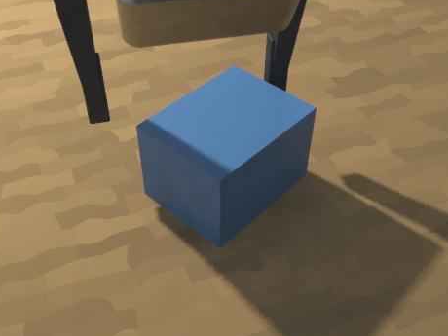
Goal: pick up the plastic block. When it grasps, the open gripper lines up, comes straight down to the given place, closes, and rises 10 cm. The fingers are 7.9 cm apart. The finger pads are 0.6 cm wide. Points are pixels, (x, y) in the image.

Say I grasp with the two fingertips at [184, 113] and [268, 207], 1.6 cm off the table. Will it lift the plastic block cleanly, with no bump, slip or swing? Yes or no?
Yes
